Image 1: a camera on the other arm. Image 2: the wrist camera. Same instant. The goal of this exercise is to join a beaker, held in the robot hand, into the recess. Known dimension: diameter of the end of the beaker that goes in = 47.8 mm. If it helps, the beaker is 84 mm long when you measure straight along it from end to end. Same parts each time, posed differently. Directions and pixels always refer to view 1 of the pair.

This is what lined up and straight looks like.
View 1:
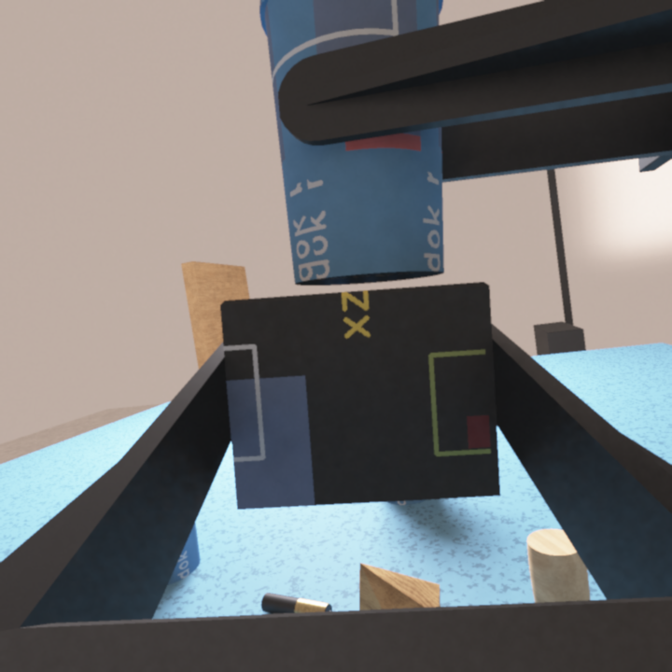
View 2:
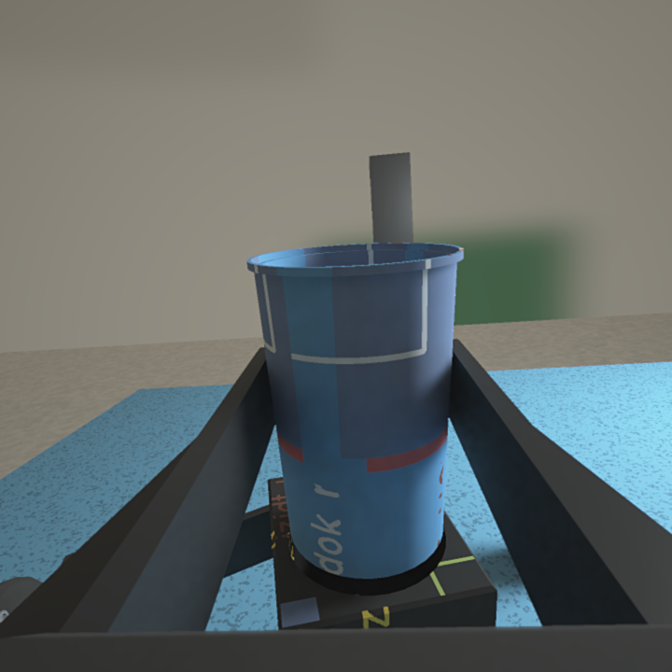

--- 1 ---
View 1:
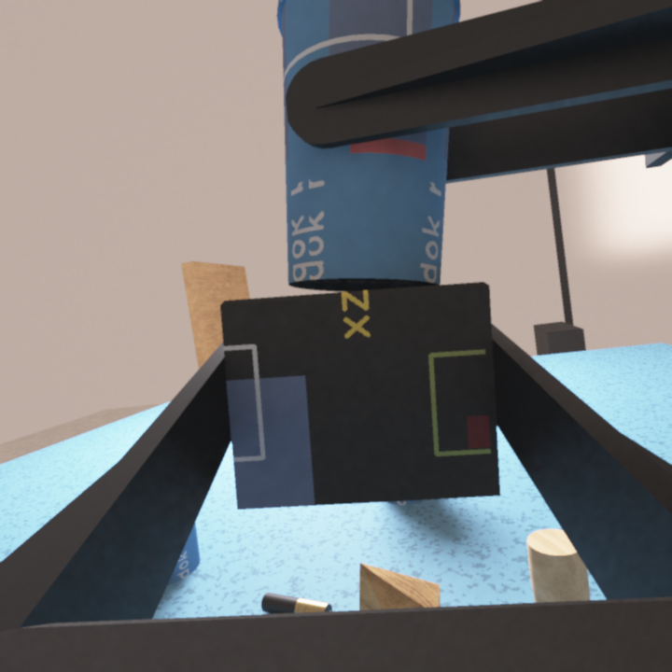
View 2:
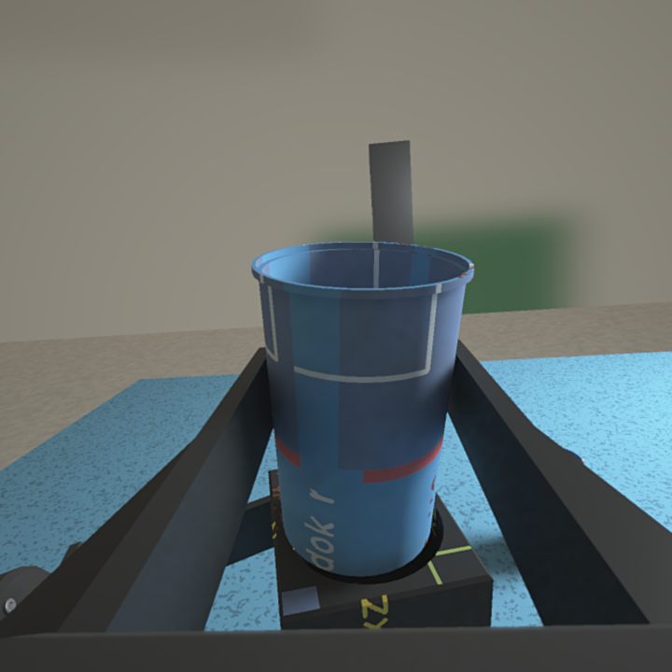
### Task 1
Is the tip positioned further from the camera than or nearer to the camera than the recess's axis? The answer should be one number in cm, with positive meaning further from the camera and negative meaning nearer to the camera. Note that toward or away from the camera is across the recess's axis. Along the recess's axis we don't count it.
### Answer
-0.26
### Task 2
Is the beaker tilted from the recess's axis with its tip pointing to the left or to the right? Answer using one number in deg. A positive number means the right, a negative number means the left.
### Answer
-5
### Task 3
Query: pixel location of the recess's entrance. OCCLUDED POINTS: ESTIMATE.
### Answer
[369, 293]
